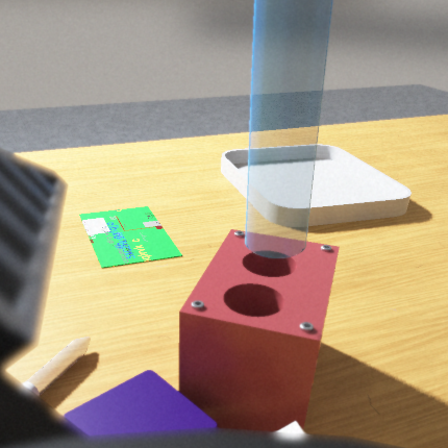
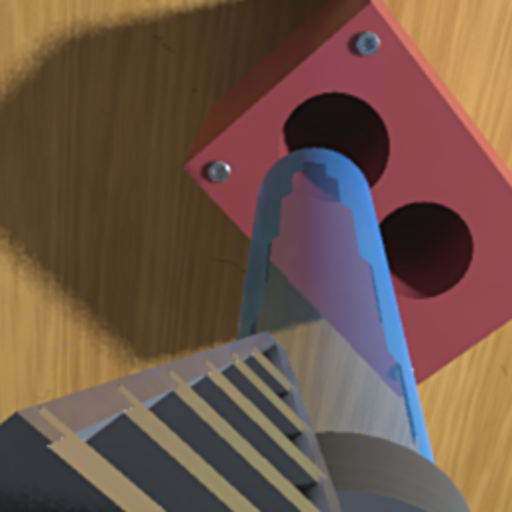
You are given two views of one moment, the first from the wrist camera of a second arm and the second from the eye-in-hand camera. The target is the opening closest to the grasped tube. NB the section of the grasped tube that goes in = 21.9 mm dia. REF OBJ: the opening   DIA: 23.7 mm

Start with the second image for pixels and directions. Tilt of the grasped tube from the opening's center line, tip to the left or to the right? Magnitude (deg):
1 degree left

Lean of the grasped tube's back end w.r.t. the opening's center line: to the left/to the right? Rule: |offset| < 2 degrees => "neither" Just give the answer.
neither

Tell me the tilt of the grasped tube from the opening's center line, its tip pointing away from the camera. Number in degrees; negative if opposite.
2

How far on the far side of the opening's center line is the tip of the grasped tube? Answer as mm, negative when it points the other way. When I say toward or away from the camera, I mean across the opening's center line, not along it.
3.9

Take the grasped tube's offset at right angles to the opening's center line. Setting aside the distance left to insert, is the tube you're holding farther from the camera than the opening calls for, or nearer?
Farther
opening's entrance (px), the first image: (253, 299)
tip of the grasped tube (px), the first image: (275, 245)
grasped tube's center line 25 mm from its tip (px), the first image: (280, 178)
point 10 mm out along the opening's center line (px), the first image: (256, 277)
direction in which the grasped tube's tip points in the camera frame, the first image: [0.01, 0.85, 0.53]
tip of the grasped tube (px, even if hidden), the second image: (314, 203)
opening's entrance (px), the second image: (334, 148)
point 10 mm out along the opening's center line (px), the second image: (335, 162)
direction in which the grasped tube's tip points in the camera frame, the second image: [-0.05, -0.46, 0.88]
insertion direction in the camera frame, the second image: [-0.03, -0.49, 0.87]
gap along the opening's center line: 24.4 mm
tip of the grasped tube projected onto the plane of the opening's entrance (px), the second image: (315, 166)
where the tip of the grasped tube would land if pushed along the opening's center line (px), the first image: (268, 301)
